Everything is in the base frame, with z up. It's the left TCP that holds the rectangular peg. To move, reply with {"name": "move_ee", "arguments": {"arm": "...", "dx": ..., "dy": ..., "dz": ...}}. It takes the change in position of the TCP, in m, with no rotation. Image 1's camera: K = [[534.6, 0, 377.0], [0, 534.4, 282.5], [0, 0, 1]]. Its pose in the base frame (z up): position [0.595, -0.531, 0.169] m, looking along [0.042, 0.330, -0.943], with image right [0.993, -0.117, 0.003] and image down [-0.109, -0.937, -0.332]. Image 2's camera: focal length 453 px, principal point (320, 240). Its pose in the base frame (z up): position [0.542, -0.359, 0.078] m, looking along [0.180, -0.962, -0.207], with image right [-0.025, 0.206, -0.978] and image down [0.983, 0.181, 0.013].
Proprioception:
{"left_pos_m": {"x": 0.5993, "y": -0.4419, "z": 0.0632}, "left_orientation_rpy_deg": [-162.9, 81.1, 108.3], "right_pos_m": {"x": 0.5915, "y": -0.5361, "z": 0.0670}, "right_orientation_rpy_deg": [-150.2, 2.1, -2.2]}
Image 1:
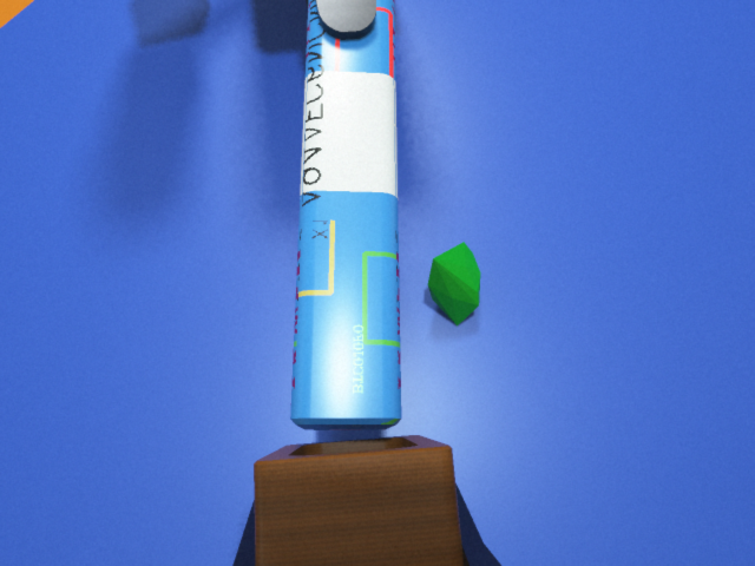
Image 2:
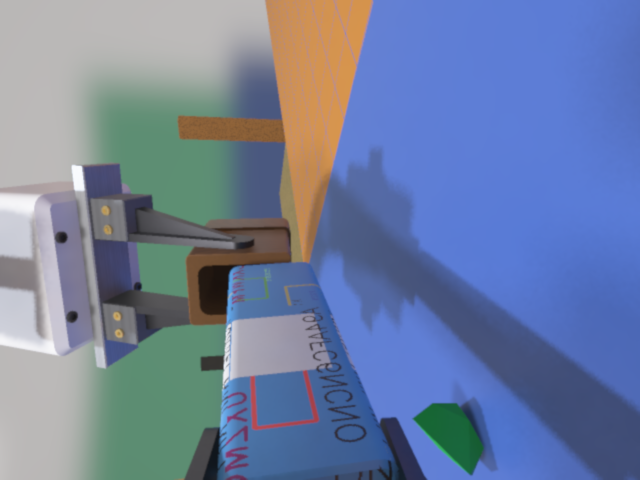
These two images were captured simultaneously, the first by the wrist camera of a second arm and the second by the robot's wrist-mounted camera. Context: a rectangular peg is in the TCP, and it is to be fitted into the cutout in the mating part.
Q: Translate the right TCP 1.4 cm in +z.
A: {"name": "move_ee", "arguments": {"arm": "right", "dx": 0.0000, "dy": 0.0000, "dz": 0.0140}}
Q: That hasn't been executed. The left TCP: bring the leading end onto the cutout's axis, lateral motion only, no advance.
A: {"name": "move_ee", "arguments": {"arm": "left", "dx": 0.0017, "dy": -0.0013, "dz": 0.0119}}
